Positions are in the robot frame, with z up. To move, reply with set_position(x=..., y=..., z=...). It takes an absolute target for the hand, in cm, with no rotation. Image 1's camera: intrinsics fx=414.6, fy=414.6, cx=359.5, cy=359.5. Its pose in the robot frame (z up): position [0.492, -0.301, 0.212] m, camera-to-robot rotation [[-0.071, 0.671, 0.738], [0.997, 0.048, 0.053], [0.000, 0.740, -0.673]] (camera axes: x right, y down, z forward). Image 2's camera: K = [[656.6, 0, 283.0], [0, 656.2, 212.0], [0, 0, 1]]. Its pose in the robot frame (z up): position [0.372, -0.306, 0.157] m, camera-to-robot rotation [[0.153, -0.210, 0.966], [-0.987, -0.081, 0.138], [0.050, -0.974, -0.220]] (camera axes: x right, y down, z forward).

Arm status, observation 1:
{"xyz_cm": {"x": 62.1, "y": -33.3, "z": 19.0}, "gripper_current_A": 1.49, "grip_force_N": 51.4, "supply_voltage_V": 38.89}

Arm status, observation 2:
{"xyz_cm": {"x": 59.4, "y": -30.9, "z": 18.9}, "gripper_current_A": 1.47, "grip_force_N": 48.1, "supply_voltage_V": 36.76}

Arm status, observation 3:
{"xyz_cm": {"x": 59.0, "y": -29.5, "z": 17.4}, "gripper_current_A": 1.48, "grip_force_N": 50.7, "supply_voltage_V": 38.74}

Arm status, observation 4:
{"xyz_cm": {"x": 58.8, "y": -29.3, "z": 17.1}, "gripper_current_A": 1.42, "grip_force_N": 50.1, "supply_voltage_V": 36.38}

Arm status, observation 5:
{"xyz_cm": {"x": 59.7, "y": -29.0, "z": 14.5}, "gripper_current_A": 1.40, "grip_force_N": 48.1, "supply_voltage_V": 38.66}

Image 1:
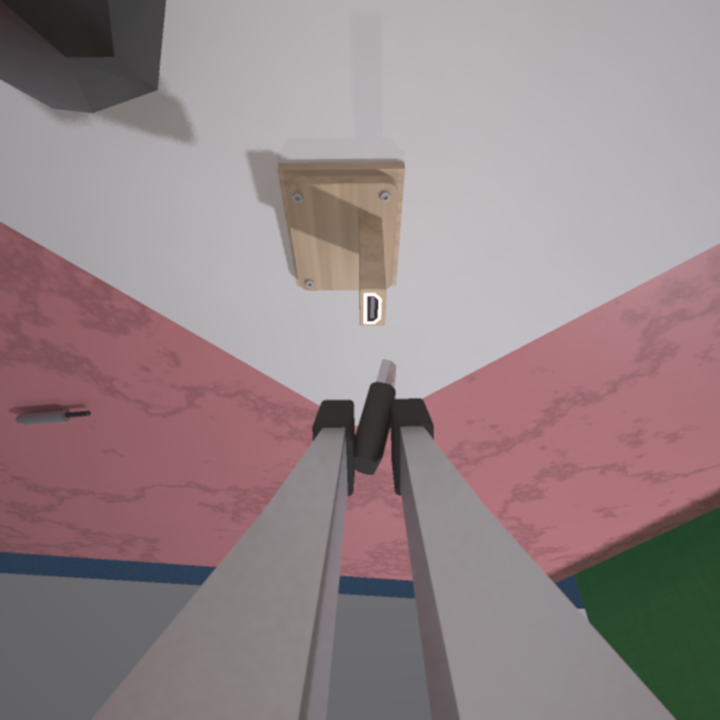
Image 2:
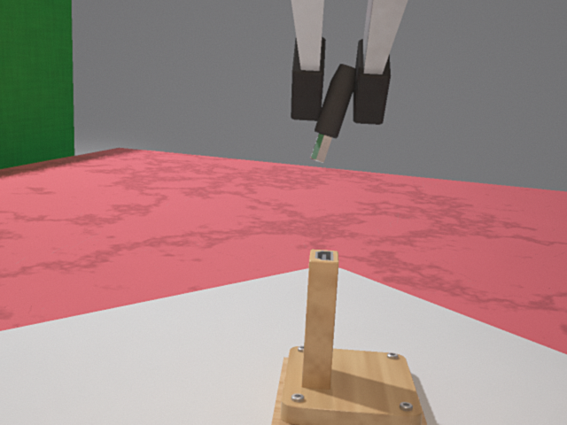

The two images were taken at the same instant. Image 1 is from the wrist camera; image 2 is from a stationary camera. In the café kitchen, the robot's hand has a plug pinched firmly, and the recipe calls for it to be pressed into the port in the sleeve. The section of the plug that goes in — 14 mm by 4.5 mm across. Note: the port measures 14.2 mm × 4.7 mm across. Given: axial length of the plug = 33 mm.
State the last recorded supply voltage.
38.66 V

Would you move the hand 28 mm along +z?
set_position(x=59.7, y=-29.0, z=17.3)

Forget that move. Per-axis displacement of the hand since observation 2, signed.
{"x": 0.3, "y": 1.9, "z": -4.4}

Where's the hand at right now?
{"x": 59.7, "y": -29.0, "z": 14.5}
